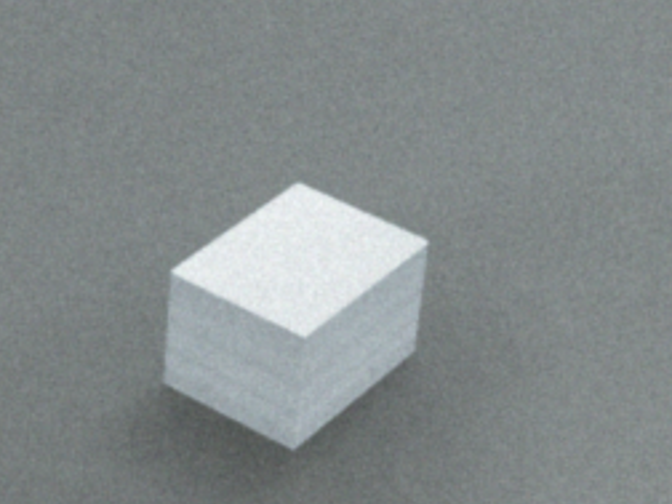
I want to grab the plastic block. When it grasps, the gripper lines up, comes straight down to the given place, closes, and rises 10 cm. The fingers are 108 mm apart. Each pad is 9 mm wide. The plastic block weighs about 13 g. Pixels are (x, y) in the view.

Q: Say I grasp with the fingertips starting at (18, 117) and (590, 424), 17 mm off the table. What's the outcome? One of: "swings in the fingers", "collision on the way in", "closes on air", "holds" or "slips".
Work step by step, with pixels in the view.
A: Way in: clear.
The fingers overlap it by 3 mm from their tips.
Width at the pads: 23 mm
Once gripped, the pads press on it head-on.
Weight: about 13 g
Center of mass: (295, 312), 1 mm horizontally from the middle of where it's gripped
The pads can hold that.
Answer: holds
